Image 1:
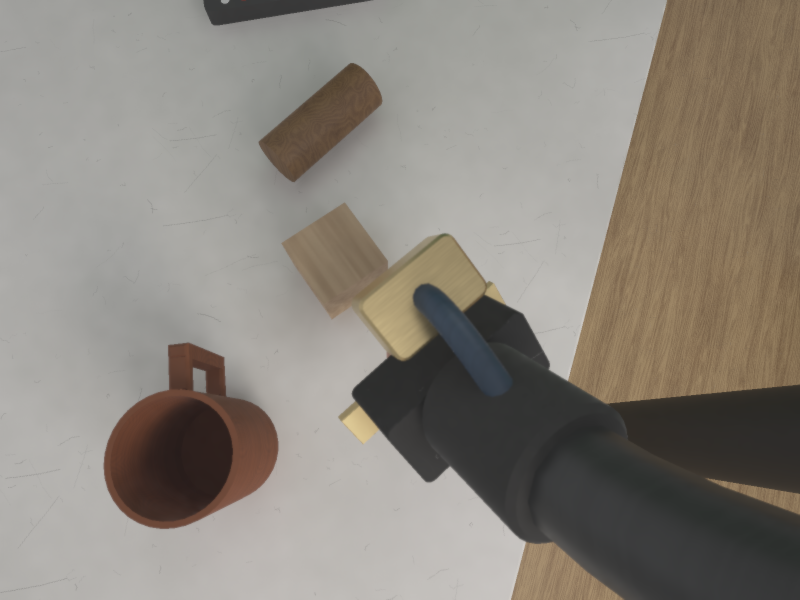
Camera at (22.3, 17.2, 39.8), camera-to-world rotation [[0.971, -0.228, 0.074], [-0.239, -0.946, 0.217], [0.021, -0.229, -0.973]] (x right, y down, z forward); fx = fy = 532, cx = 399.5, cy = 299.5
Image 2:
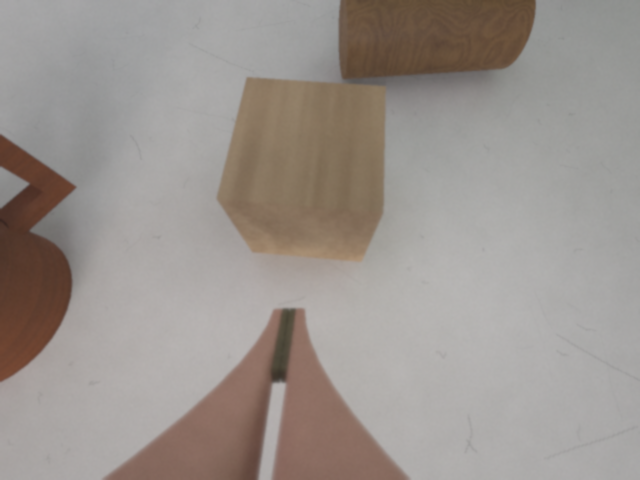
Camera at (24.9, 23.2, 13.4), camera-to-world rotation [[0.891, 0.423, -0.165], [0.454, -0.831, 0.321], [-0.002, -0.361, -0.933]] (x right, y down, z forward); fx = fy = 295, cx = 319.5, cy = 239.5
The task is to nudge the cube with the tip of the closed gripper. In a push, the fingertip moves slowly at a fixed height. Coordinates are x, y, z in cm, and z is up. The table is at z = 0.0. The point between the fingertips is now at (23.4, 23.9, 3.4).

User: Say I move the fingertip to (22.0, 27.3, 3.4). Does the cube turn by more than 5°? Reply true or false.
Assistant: false

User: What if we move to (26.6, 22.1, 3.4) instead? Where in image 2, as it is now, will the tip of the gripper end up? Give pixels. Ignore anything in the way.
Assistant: (353, 419)

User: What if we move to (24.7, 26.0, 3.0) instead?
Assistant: (347, 277)

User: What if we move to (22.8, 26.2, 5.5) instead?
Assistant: (300, 220)

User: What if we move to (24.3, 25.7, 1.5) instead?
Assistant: (333, 288)

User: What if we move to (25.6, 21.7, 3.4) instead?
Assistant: (317, 415)
